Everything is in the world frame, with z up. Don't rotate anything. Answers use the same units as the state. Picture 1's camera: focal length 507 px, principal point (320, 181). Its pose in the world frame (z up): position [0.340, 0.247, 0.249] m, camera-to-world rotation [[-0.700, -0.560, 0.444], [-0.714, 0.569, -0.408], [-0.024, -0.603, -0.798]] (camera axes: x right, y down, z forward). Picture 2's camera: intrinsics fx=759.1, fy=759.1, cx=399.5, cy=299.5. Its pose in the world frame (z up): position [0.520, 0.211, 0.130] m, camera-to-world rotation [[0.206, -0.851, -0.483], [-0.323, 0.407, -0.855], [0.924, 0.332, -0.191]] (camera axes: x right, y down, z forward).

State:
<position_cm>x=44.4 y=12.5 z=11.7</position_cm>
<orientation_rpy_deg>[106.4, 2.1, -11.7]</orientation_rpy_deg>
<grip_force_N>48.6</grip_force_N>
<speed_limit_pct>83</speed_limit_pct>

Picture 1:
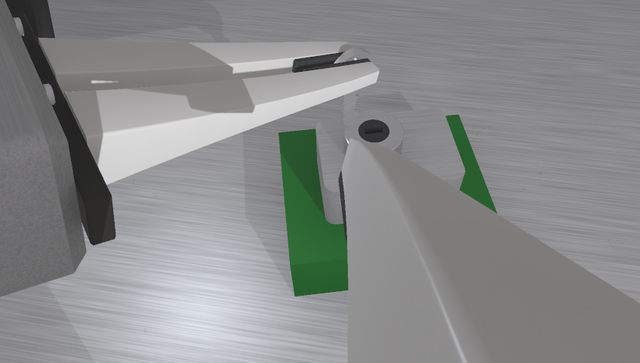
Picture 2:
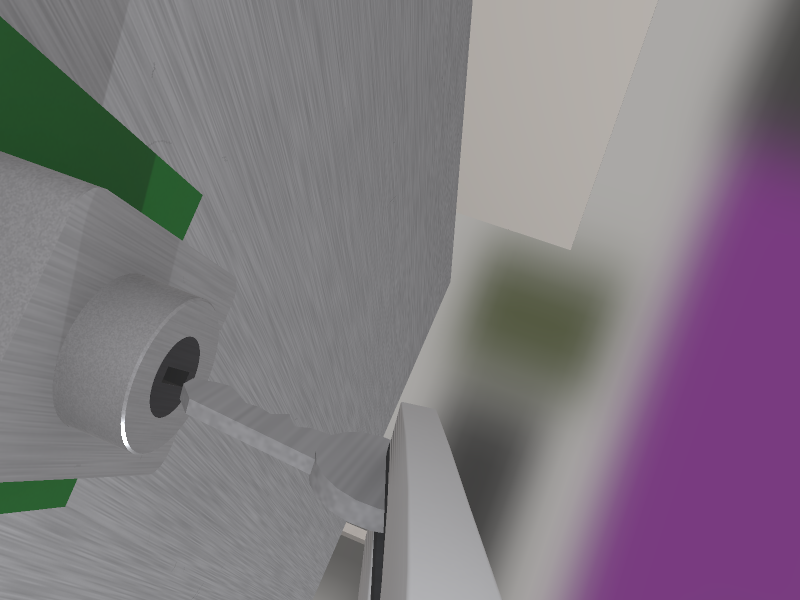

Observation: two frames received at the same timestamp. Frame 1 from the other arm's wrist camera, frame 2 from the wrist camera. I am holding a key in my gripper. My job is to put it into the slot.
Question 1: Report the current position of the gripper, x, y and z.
x=44.4 y=12.5 z=11.7
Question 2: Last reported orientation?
[106.4, 2.1, -11.7]
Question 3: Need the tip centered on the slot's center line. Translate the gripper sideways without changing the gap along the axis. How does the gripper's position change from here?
x=-0.7 y=-0.9 z=0.0
